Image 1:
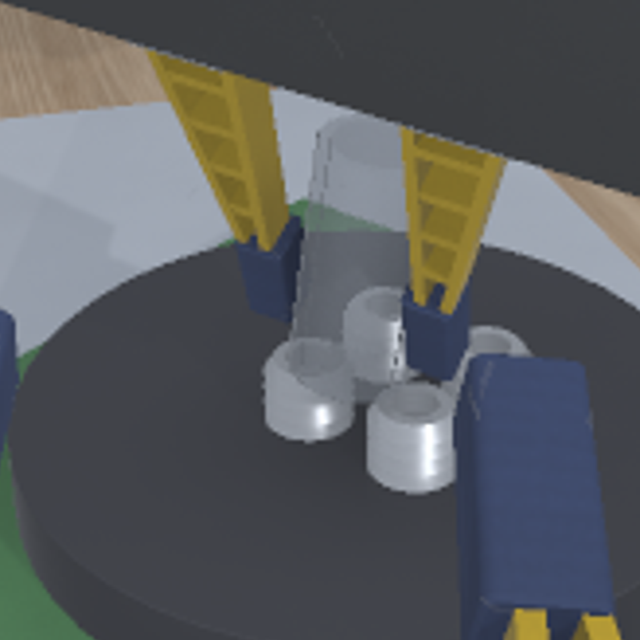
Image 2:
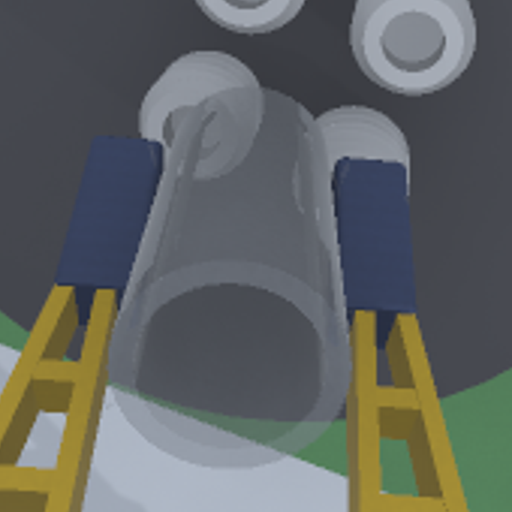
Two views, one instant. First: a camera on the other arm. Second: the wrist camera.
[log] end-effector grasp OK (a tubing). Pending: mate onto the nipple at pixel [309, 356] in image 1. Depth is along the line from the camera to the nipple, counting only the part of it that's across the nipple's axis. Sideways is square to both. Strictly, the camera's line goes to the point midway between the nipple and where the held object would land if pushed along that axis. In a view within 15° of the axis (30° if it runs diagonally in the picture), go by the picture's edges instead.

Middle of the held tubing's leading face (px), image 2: (249, 159)
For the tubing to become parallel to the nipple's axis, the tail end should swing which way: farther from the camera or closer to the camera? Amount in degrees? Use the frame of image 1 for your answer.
3° farther
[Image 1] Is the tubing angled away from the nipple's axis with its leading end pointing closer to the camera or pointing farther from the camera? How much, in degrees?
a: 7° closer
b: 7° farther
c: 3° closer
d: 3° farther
d
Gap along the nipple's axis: 1.5 mm
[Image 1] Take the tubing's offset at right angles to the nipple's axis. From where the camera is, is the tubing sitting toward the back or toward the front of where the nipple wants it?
front
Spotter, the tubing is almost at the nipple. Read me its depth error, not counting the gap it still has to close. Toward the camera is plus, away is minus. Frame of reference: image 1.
+5.7 mm
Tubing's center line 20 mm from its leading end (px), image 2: (243, 226)
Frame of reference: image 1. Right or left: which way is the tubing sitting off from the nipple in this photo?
right
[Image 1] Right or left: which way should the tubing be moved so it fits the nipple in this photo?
left
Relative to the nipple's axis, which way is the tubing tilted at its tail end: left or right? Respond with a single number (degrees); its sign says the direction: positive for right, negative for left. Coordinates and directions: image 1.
+7
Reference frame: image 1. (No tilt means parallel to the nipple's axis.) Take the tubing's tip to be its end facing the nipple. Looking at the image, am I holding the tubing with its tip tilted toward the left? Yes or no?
Yes
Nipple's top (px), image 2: (191, 133)
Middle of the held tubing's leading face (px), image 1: (348, 366)
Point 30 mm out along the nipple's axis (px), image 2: (132, 231)
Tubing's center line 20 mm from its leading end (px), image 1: (361, 276)
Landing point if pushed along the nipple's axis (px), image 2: (251, 155)
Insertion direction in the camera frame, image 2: [0.12, -0.27, 0.96]
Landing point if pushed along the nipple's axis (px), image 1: (348, 373)
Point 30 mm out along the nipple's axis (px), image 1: (308, 217)
